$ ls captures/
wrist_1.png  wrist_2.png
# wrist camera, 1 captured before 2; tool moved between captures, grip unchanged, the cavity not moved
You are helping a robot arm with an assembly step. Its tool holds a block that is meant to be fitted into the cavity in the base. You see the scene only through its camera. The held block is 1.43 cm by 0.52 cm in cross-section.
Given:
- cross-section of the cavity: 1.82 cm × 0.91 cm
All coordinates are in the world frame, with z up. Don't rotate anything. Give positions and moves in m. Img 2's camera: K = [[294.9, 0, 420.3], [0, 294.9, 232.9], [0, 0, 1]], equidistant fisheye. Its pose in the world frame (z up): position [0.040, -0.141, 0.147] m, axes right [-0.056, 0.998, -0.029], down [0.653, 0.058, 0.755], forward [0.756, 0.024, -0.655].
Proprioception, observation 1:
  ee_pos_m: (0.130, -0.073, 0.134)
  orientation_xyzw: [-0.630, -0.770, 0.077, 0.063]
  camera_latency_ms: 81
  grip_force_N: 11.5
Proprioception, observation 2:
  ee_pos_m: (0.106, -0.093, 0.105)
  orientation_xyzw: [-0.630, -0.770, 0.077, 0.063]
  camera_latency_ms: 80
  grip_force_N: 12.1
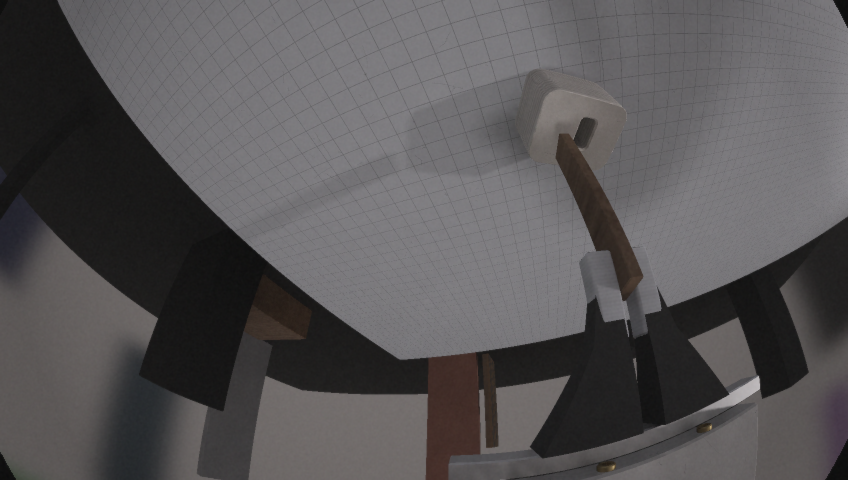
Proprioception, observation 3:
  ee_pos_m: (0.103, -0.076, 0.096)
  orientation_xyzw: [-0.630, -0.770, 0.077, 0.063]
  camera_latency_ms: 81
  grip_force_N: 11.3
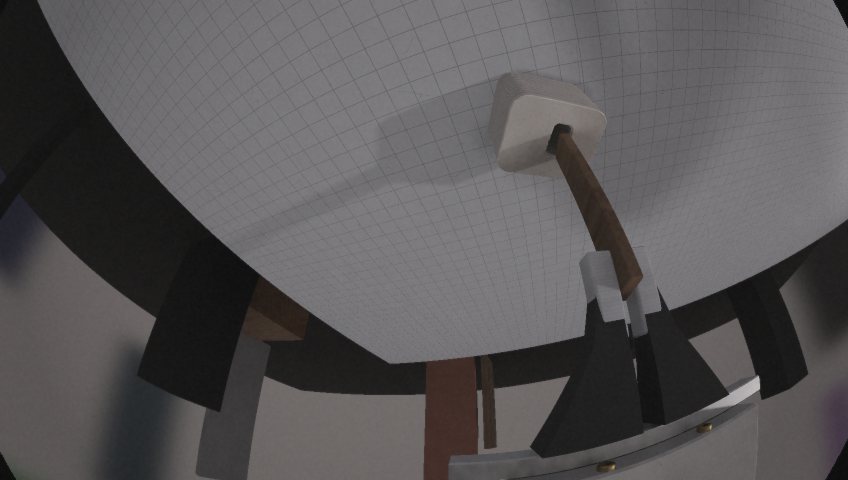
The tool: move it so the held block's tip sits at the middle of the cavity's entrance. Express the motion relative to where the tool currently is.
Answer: (-0.001, -0.002, -0.001)
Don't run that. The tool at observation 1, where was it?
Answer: (0.130, -0.073, 0.134)
